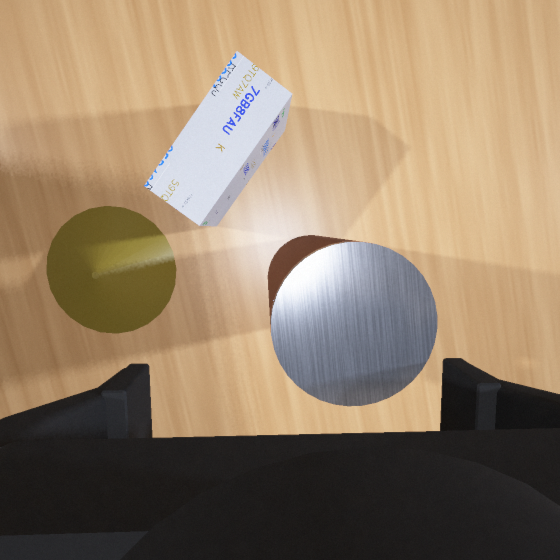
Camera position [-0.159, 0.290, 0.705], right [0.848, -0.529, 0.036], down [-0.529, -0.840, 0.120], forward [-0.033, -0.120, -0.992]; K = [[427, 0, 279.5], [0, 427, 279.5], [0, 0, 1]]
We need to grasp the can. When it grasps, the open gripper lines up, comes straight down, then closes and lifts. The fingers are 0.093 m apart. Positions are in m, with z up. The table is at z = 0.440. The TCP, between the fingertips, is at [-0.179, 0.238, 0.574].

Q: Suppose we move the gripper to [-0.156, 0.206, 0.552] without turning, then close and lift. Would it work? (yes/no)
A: no

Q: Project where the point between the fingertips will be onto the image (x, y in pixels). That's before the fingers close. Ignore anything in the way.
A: [389, 414]

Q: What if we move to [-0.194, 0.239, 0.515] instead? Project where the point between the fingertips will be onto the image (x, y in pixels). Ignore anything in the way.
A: [259, 362]

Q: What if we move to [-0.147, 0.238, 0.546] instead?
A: [362, 328]

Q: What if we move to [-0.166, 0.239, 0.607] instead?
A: [353, 424]

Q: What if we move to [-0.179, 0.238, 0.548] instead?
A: [292, 373]
